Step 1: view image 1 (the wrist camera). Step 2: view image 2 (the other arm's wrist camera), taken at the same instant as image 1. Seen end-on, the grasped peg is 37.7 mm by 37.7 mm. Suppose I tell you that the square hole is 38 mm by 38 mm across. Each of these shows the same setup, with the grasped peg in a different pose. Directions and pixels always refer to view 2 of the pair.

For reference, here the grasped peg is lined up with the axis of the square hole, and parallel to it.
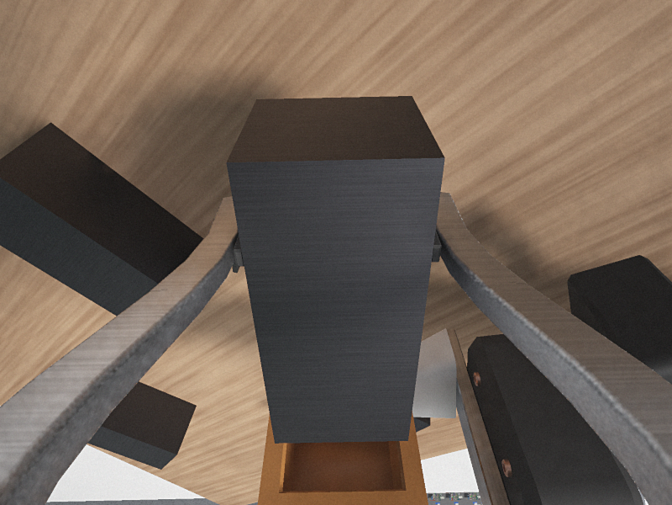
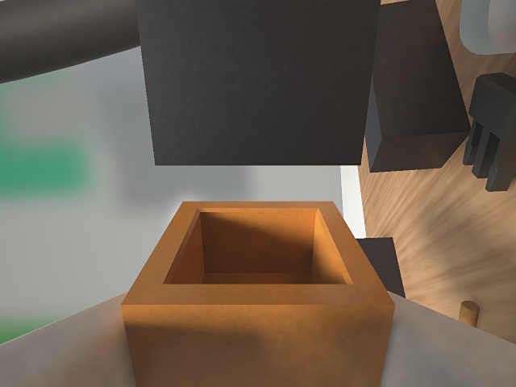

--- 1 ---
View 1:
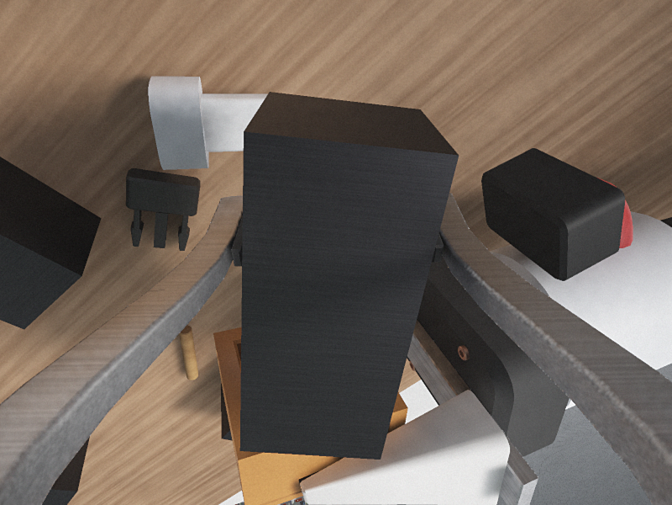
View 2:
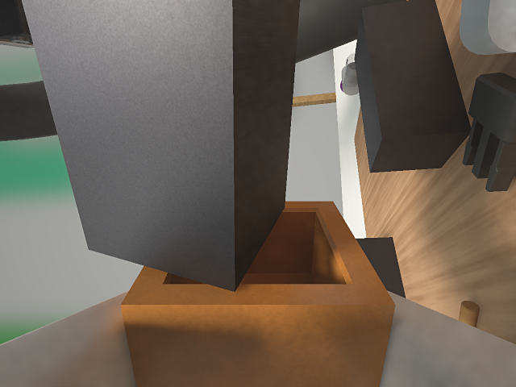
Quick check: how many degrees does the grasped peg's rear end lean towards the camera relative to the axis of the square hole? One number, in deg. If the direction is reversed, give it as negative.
6
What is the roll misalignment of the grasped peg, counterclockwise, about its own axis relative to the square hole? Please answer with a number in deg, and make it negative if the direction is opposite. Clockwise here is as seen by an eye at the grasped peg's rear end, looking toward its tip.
-20
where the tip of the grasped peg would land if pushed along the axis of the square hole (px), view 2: (199, 235)

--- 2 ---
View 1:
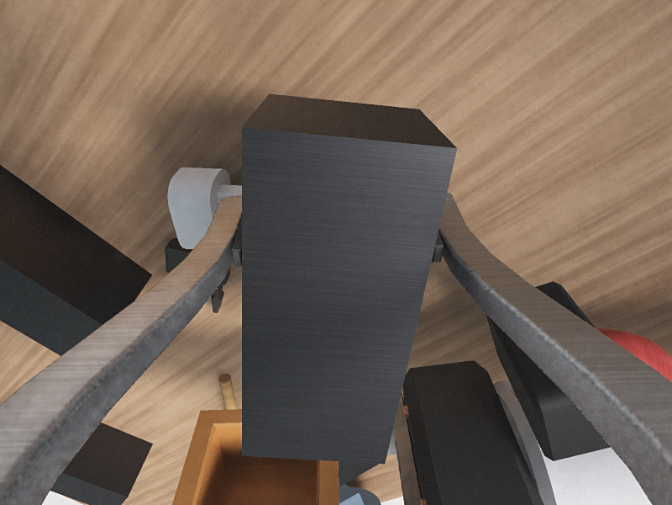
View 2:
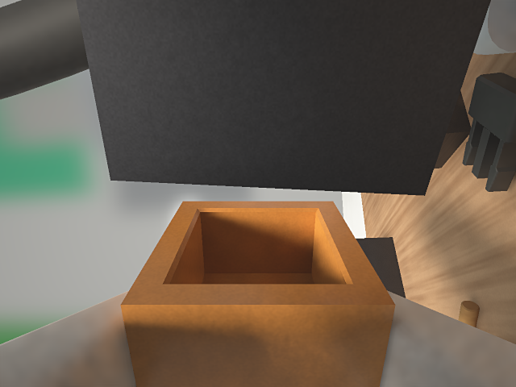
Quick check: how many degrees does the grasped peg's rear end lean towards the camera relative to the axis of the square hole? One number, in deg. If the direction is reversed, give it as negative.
7
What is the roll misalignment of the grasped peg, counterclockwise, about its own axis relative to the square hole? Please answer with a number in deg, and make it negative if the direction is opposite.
-1
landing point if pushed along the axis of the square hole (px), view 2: (265, 284)
